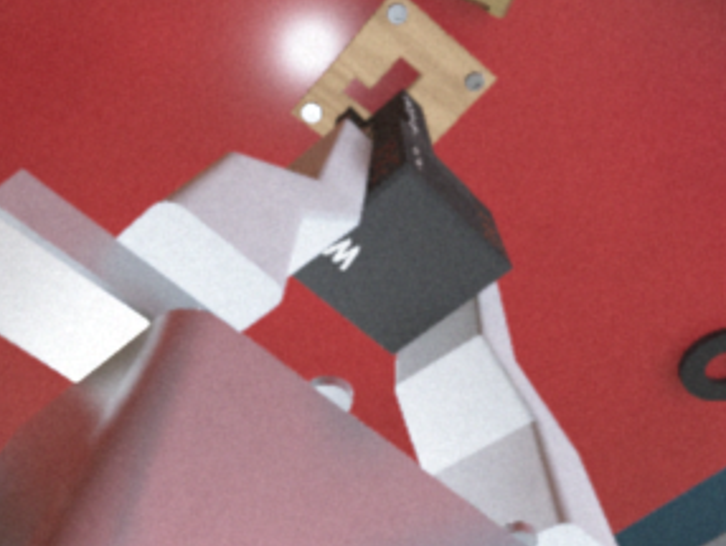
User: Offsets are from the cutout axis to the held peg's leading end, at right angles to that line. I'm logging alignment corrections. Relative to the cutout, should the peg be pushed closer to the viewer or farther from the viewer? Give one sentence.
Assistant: It should be pushed closer to the viewer.

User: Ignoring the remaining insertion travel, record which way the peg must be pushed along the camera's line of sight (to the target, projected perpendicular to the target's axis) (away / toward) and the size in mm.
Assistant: Toward, 2.8 mm

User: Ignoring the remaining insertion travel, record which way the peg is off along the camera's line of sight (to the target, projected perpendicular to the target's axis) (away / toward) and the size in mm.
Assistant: Away, 2.8 mm

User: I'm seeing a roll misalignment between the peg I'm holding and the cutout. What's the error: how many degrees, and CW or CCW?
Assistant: 8° CW

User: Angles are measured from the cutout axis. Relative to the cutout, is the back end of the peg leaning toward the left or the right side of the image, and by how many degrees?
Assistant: Toward the right side, 3 degrees
